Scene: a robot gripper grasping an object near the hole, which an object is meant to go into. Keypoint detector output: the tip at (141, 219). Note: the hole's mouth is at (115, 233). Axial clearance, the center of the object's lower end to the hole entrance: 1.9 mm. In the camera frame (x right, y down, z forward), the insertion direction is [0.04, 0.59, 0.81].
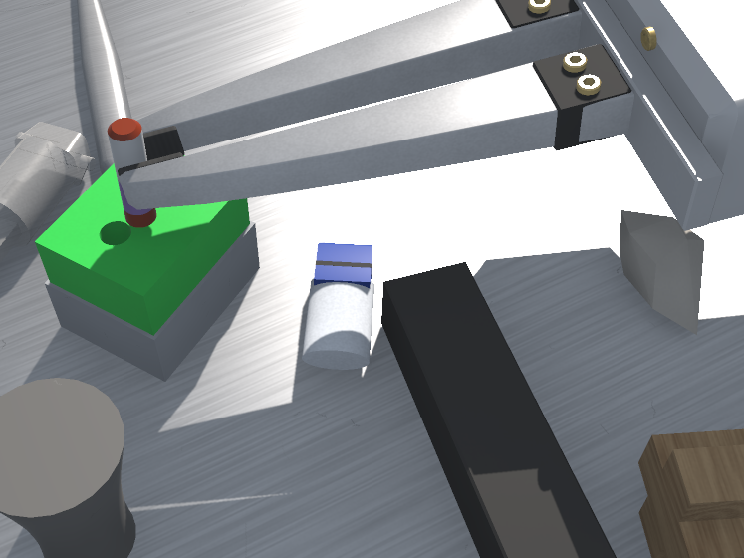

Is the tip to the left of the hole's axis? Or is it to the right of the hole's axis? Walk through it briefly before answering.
Tip at (141, 219), hole at (115, 233)
Gap along the axis ≈ 1.9 mm
Pushed straight in, it lands at (142, 224)
Its miss has a component of 28.9 px to the right
Scale that way ≈ 3.96 px/mm
Offset = 28.9 / 3.96 = 7.3 mm
Answer: Right
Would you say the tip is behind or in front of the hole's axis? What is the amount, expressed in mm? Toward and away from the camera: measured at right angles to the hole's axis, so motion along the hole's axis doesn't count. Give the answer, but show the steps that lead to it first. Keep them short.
Tip at (141, 219), hole at (115, 233)
Gap along the axis ≈ 1.9 mm
Pushed straight in, it lands at (142, 224)
Its miss has a component of 2.2 px away from the viewer
Scale that way ≈ 2.86 px/mm
Offset = 2.2 / 2.86 = 0.8 mm
Answer: Behind, 0.8 mm
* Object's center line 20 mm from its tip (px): (130, 161)
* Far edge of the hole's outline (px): (112, 221)
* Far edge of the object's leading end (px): (139, 211)
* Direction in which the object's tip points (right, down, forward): [0.01, 0.59, 0.81]
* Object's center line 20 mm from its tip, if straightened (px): (127, 161)
